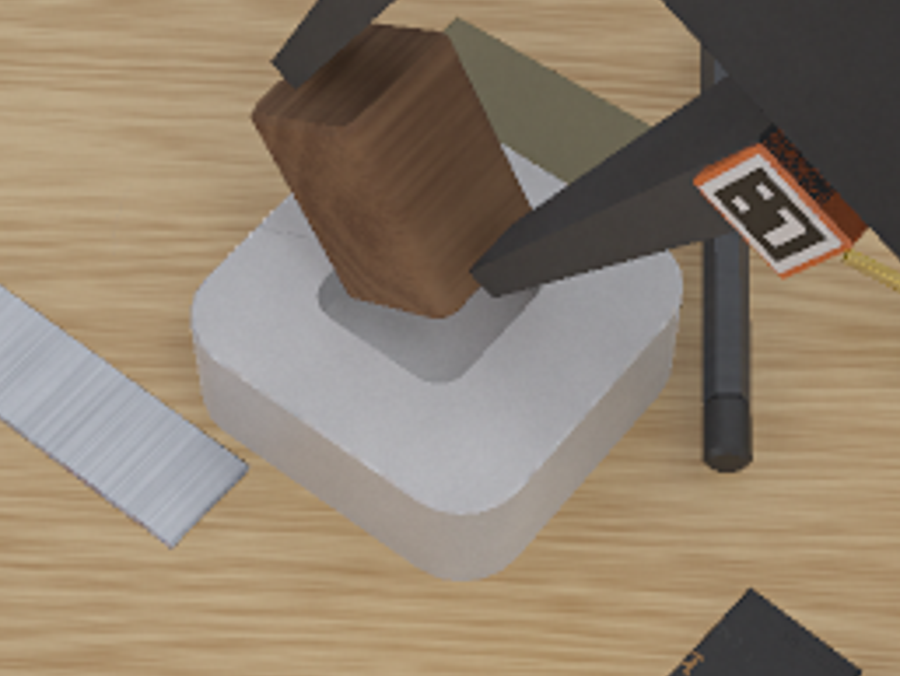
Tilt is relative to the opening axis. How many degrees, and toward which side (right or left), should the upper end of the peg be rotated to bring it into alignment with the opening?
23° to the right
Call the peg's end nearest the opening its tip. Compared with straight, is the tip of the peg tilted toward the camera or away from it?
The tip is tilted 20° toward the camera.
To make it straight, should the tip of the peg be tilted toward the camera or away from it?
The tip should be tilted 20° away from the camera.
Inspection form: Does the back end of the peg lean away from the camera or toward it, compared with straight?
The back end leans 20° away from the camera.
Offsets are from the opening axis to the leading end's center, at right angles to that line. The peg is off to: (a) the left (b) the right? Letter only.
b
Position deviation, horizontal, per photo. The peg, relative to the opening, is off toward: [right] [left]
Right
